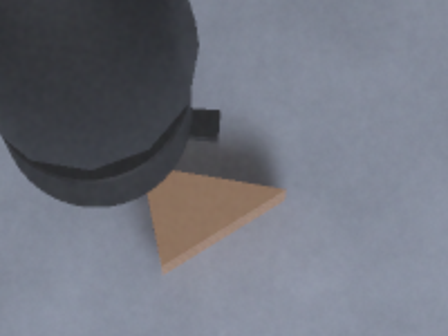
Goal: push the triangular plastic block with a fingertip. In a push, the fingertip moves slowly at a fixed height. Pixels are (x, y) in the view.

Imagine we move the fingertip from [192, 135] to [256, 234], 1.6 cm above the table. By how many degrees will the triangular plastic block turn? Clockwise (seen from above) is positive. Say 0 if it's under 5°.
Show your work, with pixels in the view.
In the view, it goes mostly down.
The center of mass is at [196, 212].
The push's line passes right of the center of mass.
Pushing down, right of the center of mass, turns it clockwise.
Answer: 38
